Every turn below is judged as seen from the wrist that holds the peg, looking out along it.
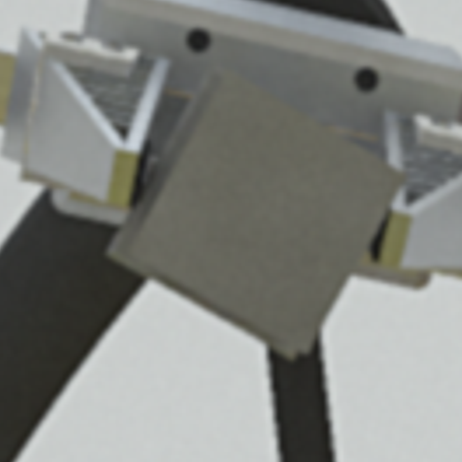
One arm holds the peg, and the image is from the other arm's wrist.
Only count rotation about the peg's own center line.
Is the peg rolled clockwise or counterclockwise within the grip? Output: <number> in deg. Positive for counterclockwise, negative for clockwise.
17
